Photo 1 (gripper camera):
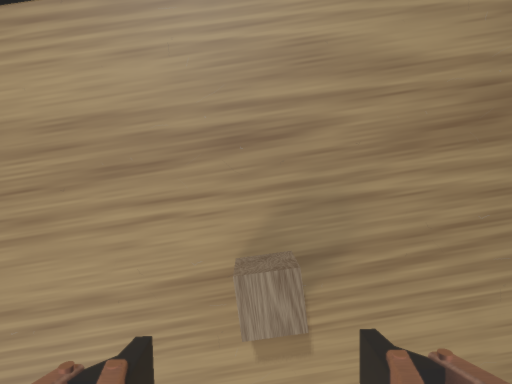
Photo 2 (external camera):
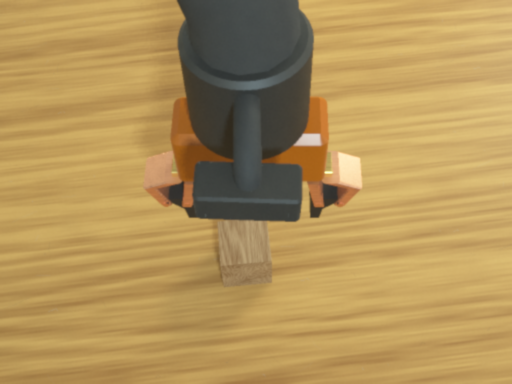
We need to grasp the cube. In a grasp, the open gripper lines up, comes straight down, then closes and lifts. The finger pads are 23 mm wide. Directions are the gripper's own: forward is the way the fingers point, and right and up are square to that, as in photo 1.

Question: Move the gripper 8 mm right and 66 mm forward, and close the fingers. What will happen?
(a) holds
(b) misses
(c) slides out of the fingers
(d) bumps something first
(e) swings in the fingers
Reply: b
